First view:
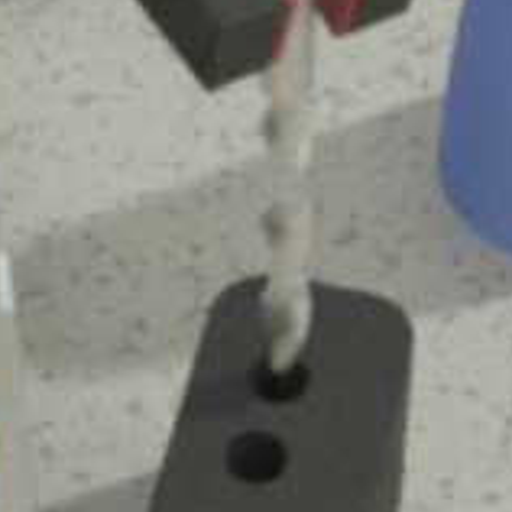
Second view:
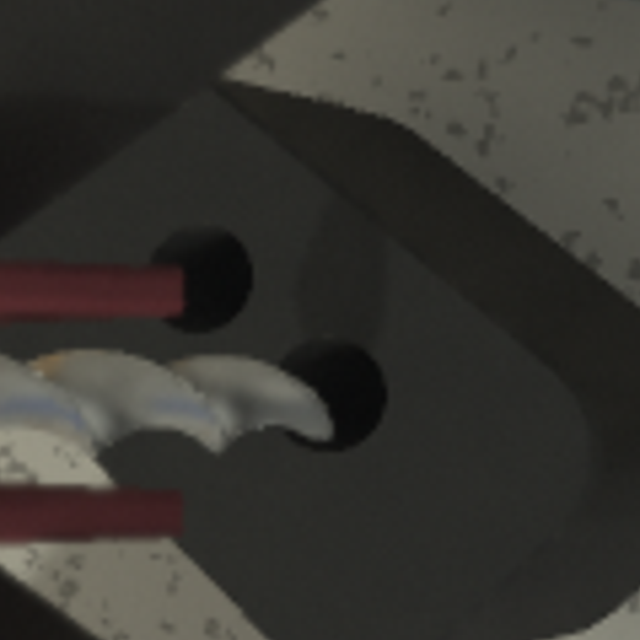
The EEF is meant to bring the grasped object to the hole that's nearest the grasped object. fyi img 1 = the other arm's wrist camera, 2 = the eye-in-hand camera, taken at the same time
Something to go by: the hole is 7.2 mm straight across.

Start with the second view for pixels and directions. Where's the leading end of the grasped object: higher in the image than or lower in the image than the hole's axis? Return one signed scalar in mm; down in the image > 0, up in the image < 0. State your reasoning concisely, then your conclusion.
Leading end at (297, 404), hole at (326, 394)
Gap along the axis ≈ 4.3 mm
Pushed straight in, it lands at (327, 404)
Its miss has a component of 9.6 px down in the image
Scale that way ≈ 16.08 px/mm
Offset = 9.6 / 16.08 = 0.6 mm
Answer: 0.6
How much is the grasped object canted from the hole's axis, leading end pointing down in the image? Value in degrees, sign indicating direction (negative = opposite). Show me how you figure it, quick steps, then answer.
Leading end at (297, 404)
30 mm back along its center line: (36, 403)
If it were straight, that would be at (36, 404)
The difference has a component of 0.7 px up in the image
At about 19.85 px/mm, that's 0.7 / 19.85 = 0.0 mm
Its tail end leans asin(0.0 / 30) = 0° that way
Answer: 0
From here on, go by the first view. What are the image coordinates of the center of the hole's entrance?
(278, 378)
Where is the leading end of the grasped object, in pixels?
(283, 353)
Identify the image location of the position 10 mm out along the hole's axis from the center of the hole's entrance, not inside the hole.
(278, 323)
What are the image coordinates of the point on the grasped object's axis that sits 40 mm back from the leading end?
(285, 103)
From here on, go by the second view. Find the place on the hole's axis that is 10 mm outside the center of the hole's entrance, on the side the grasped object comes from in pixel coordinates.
(253, 394)
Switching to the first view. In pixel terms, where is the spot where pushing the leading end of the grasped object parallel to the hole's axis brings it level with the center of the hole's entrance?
(282, 376)
